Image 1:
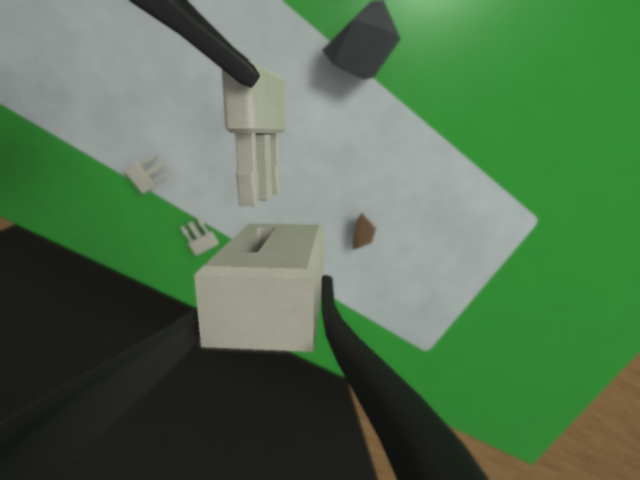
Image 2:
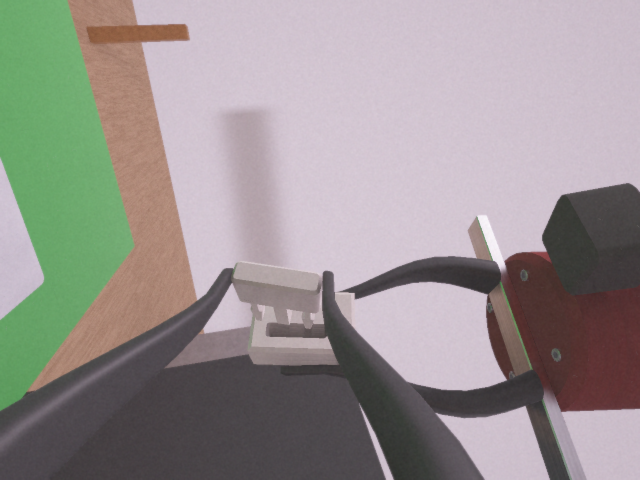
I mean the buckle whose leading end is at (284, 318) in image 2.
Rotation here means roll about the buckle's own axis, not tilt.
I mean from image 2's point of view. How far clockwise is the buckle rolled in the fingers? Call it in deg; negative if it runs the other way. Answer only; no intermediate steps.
7.8
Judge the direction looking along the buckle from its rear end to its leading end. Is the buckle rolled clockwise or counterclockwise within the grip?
Clockwise
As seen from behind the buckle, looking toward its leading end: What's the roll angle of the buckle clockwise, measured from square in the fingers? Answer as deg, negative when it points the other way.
7.8
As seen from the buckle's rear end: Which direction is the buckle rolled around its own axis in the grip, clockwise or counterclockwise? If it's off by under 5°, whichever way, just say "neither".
Clockwise
